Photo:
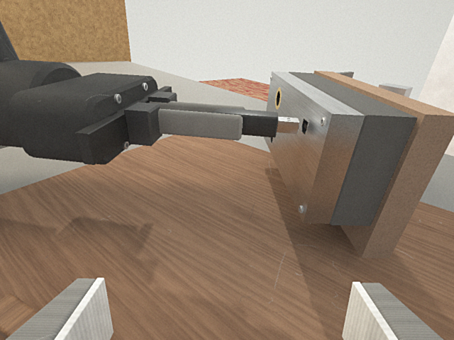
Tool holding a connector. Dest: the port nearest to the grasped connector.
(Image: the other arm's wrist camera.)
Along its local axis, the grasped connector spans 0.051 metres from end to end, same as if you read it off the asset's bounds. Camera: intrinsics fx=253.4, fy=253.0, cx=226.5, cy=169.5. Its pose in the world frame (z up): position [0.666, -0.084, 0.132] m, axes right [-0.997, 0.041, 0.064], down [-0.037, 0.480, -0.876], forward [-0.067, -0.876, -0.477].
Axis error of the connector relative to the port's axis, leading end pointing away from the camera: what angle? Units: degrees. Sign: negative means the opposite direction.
-10.6
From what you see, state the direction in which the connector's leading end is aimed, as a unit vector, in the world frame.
[-0.98, 0.18, 0.03]
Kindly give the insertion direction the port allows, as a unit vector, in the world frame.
[-1.00, 0.00, 0.00]
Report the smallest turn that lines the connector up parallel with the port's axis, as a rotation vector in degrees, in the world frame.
[0, -2, 11]
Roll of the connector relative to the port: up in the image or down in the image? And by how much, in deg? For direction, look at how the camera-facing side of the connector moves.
Unclear from this view: probably between 17.0° up and 17.0° down. A closer look or another angle would help.
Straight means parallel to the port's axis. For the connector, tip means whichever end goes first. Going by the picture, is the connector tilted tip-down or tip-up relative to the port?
tip-down
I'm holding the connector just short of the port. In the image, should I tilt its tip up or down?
Up
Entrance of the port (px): (304, 126)
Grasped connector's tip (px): (297, 126)
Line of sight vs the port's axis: 69.8°
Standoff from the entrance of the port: 0.4 cm
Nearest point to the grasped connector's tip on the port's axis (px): (297, 126)
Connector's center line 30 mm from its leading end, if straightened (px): (246, 123)
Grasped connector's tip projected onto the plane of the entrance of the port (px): (304, 126)
